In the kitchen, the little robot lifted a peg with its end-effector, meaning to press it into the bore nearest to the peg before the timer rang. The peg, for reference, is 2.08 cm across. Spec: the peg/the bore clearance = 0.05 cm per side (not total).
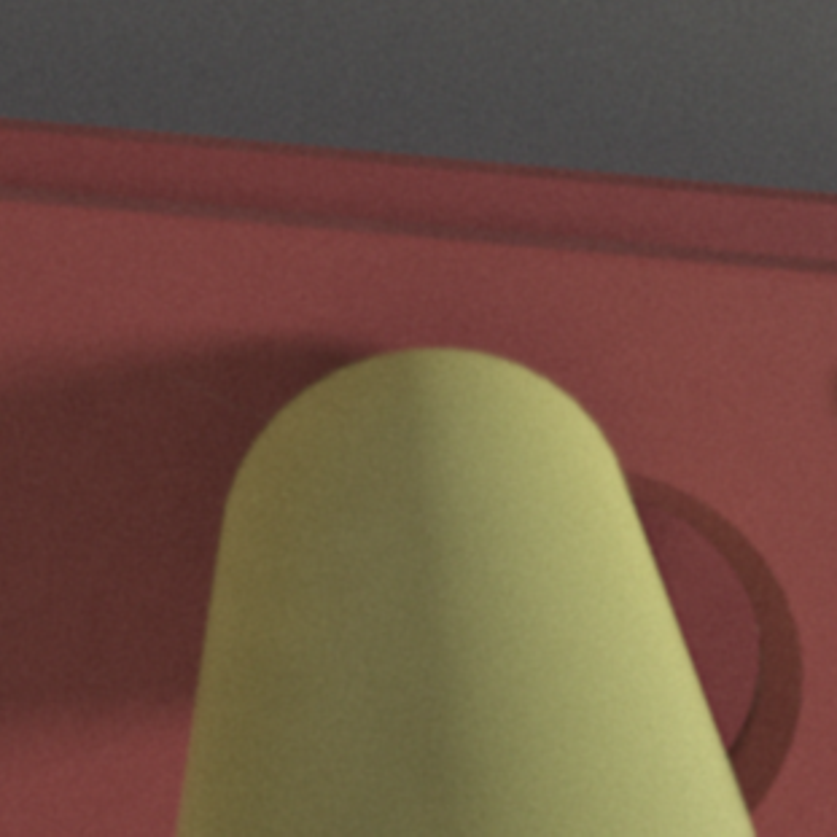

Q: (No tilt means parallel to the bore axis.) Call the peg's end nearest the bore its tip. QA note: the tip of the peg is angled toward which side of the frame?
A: Left

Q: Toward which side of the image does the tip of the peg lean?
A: Left

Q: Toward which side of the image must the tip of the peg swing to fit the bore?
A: Right

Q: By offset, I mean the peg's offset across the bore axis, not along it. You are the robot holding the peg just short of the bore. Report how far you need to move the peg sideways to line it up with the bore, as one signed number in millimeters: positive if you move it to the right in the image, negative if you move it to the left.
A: +7.8 mm

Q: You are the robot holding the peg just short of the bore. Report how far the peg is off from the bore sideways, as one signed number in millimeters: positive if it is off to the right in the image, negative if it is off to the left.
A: -7.8 mm

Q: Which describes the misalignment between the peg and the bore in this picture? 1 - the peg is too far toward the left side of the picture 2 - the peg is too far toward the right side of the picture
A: 1

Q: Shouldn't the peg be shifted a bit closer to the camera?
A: No

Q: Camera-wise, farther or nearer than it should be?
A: Nearer
